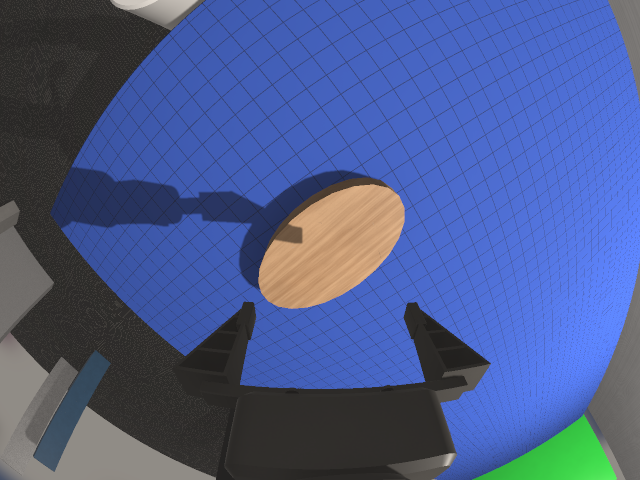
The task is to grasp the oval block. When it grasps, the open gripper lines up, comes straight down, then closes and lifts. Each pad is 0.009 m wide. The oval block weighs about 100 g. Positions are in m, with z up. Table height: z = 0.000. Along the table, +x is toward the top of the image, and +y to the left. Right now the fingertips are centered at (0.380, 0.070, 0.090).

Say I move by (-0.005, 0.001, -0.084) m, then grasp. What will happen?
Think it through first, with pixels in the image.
Open fingertips: (274, 245) and (375, 247)
Their height above the table: 0.006 m
Way in: a finger hits the oval block at (270, 249).
Answer: A finger hits the oval block on the way in.
